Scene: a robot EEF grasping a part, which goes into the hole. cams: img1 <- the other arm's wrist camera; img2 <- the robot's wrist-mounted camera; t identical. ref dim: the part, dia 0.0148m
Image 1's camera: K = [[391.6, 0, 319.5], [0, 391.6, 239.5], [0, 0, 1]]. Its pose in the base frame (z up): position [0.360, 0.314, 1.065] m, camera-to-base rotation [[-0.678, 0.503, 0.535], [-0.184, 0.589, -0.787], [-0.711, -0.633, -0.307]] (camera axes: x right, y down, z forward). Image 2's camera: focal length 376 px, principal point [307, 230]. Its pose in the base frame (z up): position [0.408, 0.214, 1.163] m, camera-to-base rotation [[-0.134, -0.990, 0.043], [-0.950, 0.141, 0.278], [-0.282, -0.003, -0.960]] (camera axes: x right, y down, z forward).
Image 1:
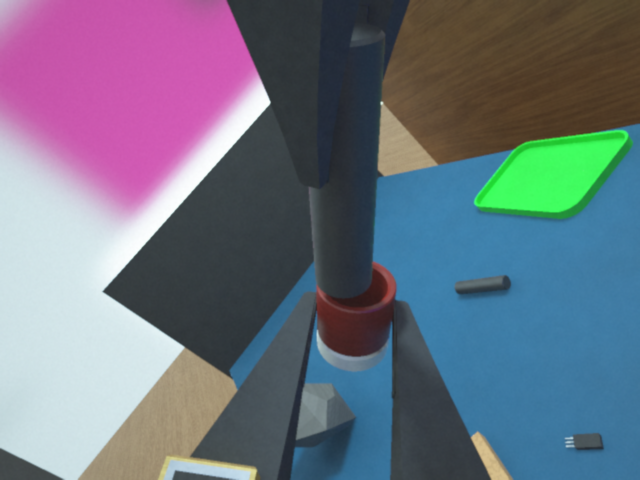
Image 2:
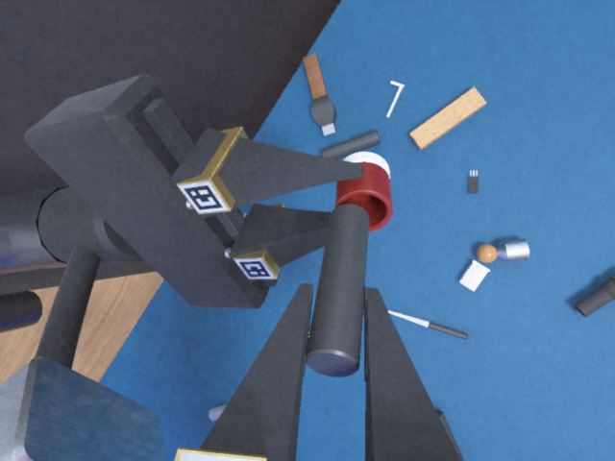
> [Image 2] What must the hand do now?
Tilt the part's tail end 4 deg right, pivoting on its tip. Shift the part 5.2 mm right and 2.1 mm to the far side. Then guide it straight in.
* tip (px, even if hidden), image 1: [343, 279]
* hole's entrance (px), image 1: [356, 282]
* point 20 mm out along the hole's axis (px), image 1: [360, 223]
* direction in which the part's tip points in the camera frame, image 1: [0.05, 0.77, 0.64]
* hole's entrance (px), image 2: [363, 213]
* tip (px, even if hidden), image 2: [349, 217]
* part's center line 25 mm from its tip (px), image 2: [343, 268]
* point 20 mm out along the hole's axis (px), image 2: [363, 251]
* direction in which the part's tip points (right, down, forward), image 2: [0.16, -0.70, 0.70]
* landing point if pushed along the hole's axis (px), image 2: [350, 209]
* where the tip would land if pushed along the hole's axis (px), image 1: [343, 292]

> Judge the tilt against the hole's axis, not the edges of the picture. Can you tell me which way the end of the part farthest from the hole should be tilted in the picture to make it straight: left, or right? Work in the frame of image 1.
Right

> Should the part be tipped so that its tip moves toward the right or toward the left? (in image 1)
Its tip should move toward the left.

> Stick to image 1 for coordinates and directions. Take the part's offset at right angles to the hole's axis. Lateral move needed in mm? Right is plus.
3.5 mm

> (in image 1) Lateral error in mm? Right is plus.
-3.5 mm
